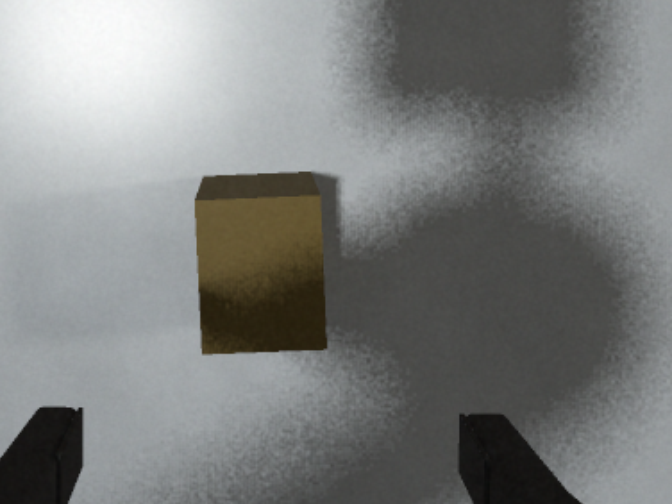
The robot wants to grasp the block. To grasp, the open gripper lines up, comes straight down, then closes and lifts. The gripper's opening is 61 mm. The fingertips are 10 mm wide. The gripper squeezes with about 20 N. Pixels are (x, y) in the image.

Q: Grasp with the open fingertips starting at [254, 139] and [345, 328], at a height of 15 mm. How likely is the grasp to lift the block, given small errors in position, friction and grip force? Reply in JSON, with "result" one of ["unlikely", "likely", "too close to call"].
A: {"result": "too close to call"}
